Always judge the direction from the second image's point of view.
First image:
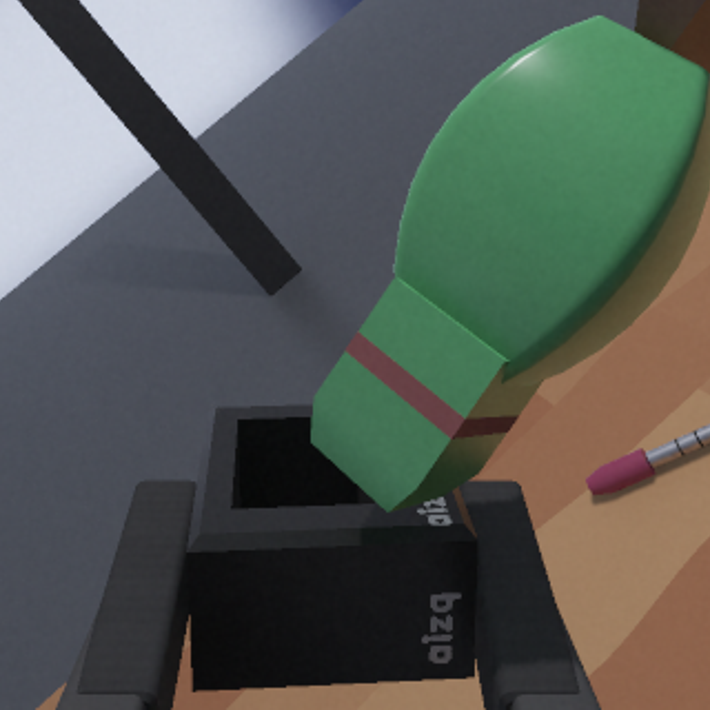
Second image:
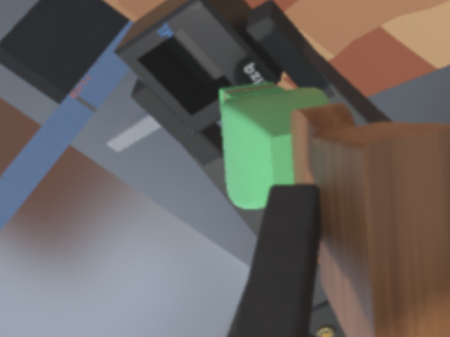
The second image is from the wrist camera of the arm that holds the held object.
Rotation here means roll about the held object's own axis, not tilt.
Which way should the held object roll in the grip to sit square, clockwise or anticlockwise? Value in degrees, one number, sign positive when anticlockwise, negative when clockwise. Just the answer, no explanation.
-3
